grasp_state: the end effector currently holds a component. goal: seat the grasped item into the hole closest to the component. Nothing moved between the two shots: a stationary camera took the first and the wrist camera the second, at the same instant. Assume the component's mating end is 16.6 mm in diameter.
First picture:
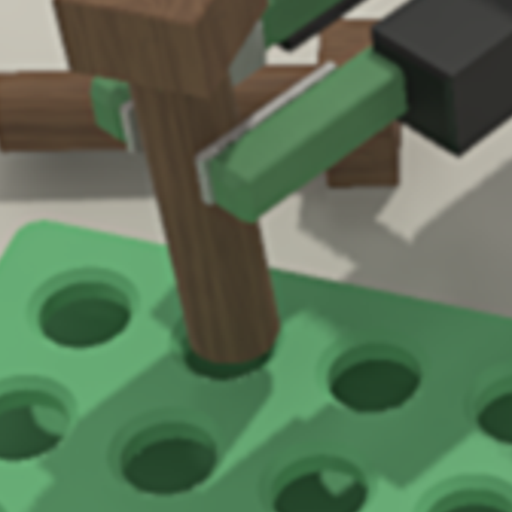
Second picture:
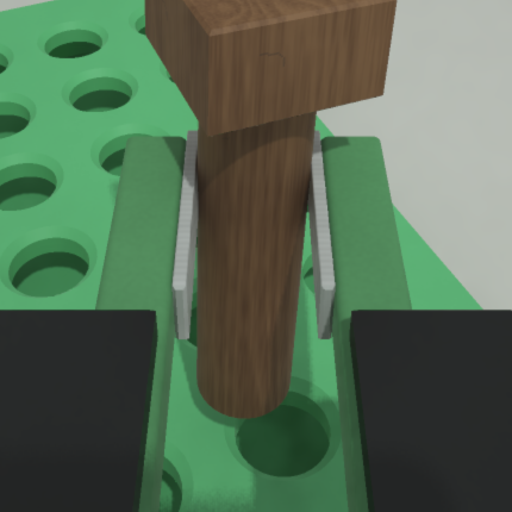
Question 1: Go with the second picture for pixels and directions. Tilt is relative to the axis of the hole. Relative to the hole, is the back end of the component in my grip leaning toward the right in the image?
Yes

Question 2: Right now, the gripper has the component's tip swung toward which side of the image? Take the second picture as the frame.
Left

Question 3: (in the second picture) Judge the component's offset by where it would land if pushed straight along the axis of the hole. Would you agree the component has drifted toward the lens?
No

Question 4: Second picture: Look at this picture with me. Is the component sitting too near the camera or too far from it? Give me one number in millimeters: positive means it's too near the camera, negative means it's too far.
-3 mm

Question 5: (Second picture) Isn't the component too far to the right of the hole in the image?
No
